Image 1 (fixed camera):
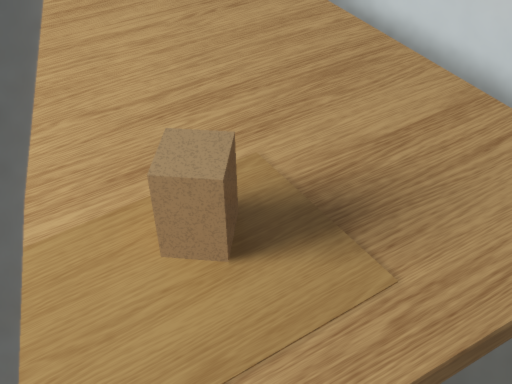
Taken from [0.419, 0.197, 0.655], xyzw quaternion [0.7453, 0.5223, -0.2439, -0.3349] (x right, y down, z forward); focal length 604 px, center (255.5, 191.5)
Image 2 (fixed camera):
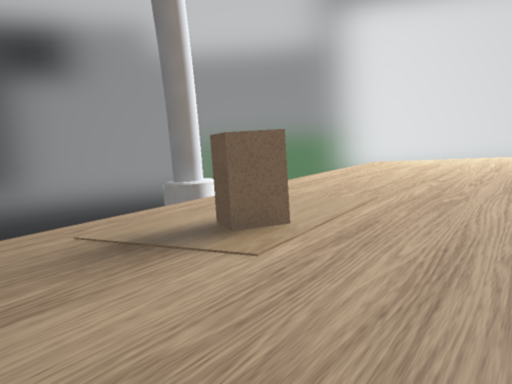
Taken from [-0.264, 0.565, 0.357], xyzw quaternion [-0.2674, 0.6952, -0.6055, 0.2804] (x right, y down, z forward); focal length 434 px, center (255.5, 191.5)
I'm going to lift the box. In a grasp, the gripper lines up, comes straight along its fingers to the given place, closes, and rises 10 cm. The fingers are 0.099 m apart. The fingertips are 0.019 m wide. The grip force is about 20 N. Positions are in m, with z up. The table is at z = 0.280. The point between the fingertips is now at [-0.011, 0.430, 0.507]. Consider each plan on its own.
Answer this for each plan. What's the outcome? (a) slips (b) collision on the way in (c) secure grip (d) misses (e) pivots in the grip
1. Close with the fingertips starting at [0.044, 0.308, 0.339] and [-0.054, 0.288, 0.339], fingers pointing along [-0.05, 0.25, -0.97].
b
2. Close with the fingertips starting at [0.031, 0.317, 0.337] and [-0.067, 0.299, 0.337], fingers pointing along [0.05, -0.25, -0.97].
b
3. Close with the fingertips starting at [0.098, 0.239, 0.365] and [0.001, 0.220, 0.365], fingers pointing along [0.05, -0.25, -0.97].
a
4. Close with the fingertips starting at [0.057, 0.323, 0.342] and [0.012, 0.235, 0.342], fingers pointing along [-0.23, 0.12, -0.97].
c
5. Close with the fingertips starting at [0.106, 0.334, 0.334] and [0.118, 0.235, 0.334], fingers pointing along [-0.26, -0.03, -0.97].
d
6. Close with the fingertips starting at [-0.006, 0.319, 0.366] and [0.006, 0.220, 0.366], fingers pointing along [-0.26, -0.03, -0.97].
a
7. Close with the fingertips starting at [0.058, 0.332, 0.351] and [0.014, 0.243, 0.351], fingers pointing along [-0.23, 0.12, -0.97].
c
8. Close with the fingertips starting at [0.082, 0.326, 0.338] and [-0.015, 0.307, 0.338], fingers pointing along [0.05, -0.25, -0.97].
a
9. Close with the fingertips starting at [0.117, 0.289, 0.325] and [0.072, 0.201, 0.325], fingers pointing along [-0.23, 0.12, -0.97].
d
